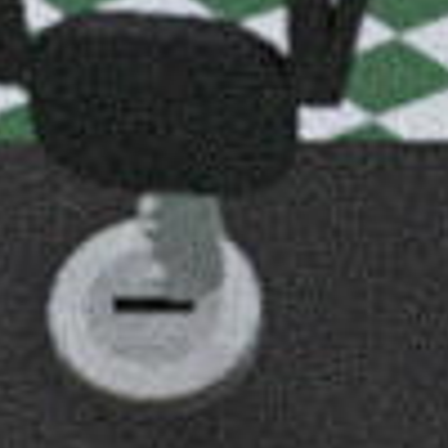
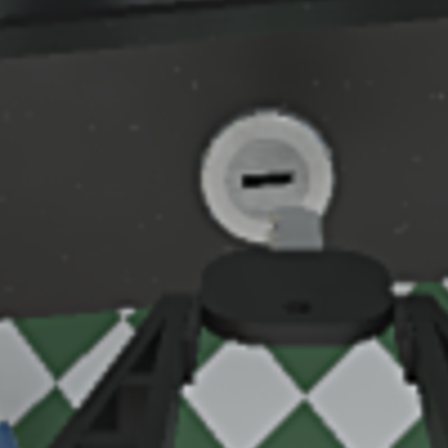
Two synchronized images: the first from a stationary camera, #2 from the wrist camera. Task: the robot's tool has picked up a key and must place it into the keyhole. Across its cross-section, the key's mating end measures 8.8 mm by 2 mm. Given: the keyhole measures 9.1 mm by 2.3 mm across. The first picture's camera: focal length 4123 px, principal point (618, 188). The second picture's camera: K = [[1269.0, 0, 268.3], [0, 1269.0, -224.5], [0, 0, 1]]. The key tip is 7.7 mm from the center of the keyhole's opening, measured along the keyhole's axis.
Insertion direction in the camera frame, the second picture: [0.00, -0.05, 1.00]
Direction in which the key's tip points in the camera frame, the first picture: [-0.03, 0.57, 0.82]
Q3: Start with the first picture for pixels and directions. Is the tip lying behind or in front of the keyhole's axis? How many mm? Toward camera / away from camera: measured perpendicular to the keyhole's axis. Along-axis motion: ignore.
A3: 3.5 mm in front
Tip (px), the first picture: (184, 292)
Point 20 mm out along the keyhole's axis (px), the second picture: (267, 225)
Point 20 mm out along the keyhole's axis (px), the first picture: (140, 208)
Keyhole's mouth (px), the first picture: (154, 305)
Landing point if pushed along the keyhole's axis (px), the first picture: (189, 328)
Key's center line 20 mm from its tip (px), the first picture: (173, 185)
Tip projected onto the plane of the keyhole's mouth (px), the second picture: (291, 194)
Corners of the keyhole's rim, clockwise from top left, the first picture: (112, 296), (196, 295), (195, 313), (112, 314)
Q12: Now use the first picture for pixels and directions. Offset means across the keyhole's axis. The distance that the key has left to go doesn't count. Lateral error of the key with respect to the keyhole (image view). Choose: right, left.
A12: Right
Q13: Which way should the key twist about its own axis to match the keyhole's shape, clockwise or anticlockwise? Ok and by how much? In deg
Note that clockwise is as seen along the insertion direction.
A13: 5° anticlockwise
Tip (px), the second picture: (291, 211)
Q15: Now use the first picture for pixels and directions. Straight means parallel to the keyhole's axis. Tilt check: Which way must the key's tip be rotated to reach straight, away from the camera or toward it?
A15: The tip must be rotated 3° away from the camera.
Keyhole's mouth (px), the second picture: (267, 179)
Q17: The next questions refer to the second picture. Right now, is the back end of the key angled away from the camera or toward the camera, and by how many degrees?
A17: Toward the camera, 3 degrees
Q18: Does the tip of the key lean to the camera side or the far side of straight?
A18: It leans to the far side, by 3°.
